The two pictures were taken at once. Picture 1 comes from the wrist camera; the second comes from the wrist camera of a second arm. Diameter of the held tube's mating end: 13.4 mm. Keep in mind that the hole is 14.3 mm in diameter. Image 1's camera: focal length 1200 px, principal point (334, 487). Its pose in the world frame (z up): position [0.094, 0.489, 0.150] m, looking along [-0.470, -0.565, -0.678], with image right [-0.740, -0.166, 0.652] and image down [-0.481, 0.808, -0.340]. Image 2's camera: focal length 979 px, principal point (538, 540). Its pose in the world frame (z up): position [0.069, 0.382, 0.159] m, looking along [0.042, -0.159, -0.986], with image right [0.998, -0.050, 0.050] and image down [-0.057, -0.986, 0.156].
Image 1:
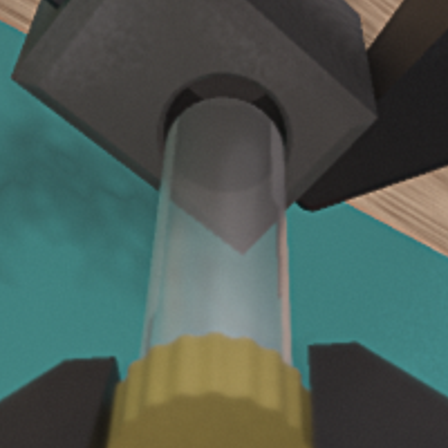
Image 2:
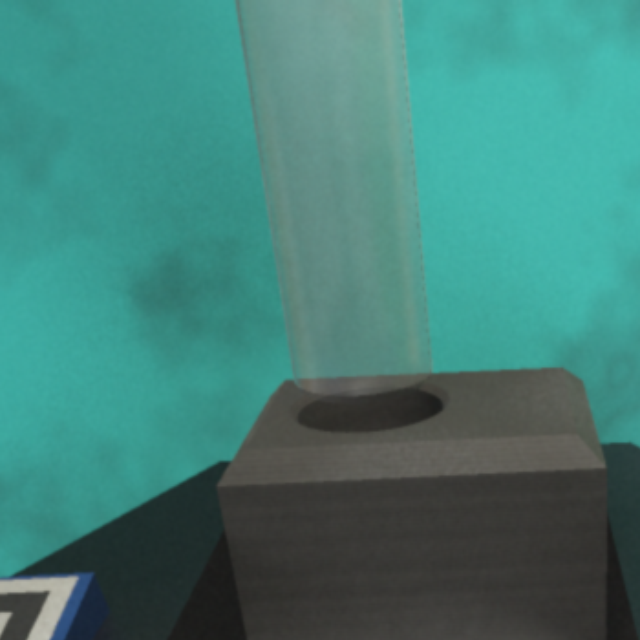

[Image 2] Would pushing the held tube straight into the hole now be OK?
Yes. It's lined up and straight, so push it straight in.
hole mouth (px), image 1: (224, 138)
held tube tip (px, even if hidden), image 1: (225, 150)
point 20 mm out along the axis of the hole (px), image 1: (220, 224)
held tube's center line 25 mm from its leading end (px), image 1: (220, 263)
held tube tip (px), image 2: (365, 382)
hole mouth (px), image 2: (370, 403)
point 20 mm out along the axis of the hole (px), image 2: (345, 190)
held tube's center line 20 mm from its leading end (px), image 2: (339, 164)
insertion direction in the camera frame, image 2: [0.03, 0.89, 0.46]
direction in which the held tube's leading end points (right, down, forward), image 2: [0.03, 0.89, 0.46]
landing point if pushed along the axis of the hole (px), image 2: (367, 403)
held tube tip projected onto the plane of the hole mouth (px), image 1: (225, 142)
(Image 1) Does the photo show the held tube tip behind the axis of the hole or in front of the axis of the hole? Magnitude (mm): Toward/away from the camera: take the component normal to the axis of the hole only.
0.4 mm behind
